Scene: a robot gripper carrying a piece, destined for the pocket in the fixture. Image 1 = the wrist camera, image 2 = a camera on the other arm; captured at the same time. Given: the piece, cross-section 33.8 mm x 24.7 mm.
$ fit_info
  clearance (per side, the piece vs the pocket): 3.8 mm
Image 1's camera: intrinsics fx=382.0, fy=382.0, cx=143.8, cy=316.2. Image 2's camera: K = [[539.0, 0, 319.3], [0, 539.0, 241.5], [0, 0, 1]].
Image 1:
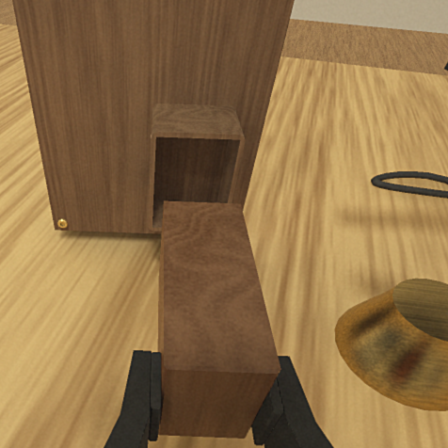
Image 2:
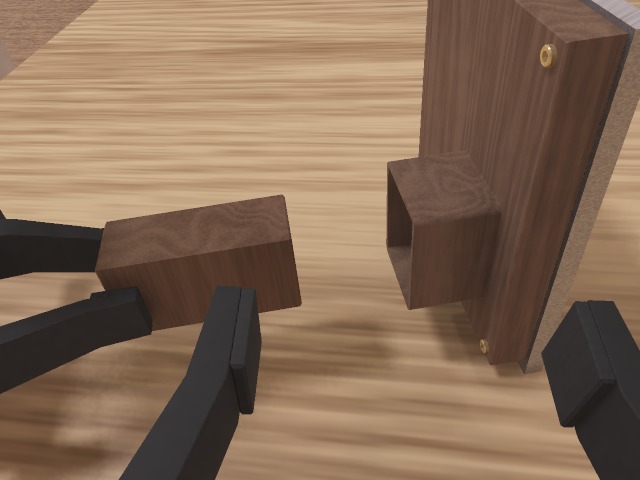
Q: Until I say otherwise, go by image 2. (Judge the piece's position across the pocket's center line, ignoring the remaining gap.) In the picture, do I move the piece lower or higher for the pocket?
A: Move it lower in the picture.
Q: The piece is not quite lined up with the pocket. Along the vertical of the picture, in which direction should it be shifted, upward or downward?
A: Downward
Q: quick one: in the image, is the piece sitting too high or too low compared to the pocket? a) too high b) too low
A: a
